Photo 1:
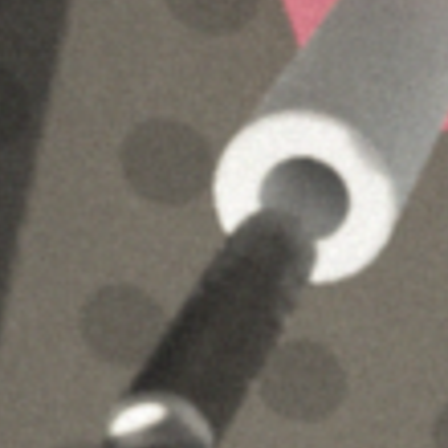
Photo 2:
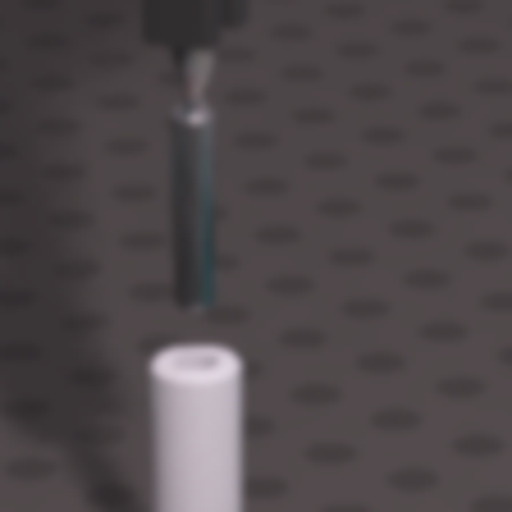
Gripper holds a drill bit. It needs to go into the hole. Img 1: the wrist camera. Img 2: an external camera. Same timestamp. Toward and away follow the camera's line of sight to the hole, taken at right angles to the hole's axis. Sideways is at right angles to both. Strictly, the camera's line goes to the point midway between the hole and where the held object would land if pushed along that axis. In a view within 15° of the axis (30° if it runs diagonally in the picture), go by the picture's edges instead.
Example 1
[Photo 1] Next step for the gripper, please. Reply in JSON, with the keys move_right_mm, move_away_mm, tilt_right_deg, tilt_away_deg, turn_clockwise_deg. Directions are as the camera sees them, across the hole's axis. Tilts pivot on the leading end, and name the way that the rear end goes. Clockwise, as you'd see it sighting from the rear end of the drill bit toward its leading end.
{"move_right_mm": 0.0, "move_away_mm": 0.0, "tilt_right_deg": 0, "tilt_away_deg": 0, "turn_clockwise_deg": 0}
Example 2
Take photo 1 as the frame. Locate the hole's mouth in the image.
[304, 199]
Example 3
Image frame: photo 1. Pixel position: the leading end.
[275, 247]
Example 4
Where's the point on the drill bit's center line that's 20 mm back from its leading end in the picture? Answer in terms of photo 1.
[187, 393]
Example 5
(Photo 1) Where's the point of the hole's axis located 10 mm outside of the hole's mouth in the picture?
[267, 261]
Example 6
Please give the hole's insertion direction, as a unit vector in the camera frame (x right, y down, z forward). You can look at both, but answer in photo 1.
[0.04, -0.33, 0.94]
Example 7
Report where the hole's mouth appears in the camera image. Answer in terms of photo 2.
[195, 362]
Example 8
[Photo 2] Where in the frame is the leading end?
[194, 304]
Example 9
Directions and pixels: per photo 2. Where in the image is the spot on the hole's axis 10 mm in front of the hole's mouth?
[194, 288]
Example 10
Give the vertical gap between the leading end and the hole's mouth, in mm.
7.9 mm
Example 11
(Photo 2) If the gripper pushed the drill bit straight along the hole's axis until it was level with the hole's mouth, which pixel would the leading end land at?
[195, 362]
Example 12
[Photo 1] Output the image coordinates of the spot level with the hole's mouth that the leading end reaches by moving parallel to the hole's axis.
[304, 199]
